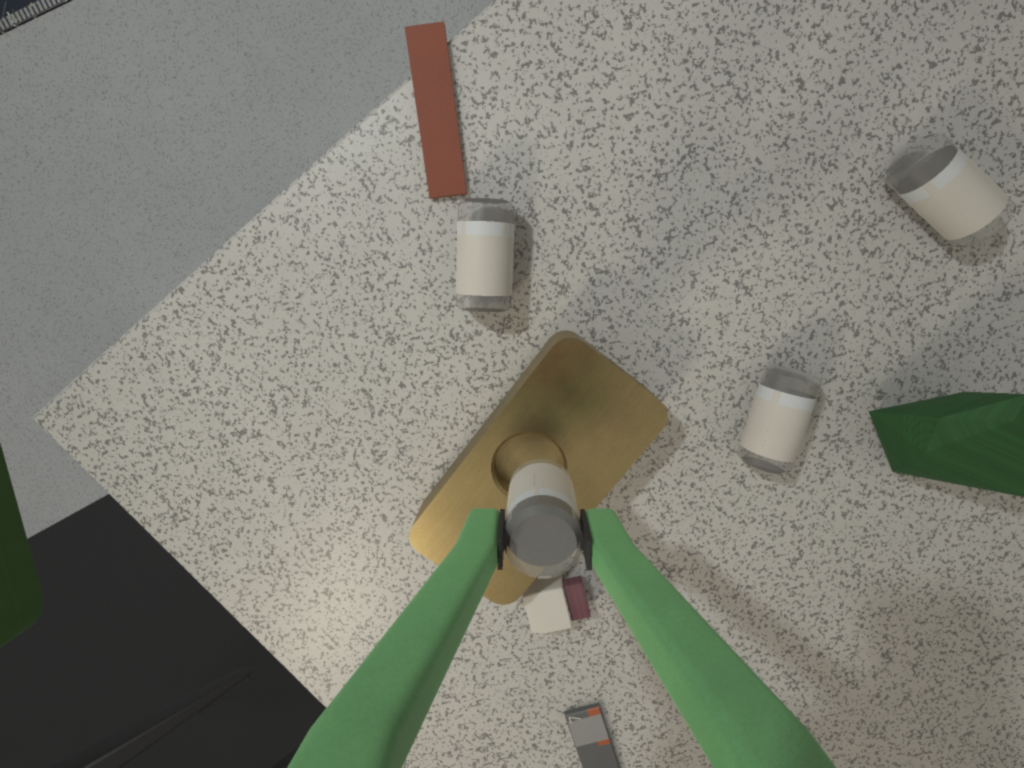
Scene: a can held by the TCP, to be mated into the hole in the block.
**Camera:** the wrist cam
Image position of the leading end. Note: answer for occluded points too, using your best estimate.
(541,487)

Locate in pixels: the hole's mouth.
(529,468)

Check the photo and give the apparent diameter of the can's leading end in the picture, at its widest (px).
52

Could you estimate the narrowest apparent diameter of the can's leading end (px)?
49

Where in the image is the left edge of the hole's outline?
(494,469)

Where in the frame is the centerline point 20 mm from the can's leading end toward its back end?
(541,509)

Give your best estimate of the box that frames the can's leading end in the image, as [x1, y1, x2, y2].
[515, 462, 567, 511]

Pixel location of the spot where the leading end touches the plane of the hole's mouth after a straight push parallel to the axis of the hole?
(538,459)

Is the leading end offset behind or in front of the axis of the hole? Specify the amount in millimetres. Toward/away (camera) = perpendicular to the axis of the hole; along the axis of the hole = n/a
4 mm in front

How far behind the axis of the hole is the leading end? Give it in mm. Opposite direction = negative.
-4

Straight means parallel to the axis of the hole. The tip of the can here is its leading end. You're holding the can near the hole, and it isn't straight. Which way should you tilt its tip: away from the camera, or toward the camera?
toward

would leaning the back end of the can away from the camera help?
yes

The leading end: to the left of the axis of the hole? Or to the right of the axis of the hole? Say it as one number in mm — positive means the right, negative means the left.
4

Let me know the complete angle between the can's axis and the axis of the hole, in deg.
2
